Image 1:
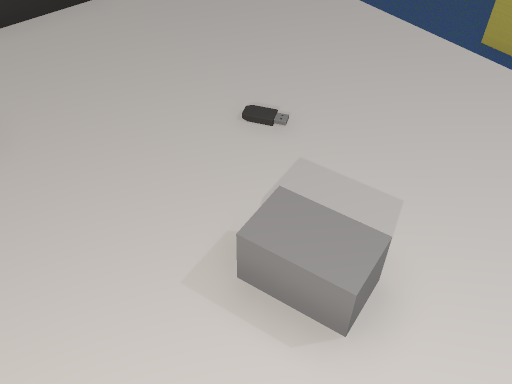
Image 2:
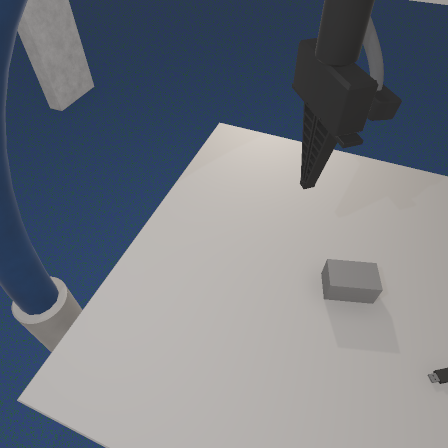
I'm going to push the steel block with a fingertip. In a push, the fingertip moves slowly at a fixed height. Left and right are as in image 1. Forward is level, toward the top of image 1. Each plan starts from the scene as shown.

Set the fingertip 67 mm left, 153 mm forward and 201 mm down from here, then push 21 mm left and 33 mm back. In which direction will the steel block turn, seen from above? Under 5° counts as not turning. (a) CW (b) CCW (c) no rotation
b

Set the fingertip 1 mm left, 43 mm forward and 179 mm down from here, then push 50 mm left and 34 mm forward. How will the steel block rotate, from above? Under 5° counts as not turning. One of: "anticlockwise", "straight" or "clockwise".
straight

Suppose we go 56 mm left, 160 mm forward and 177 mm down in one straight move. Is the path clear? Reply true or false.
true
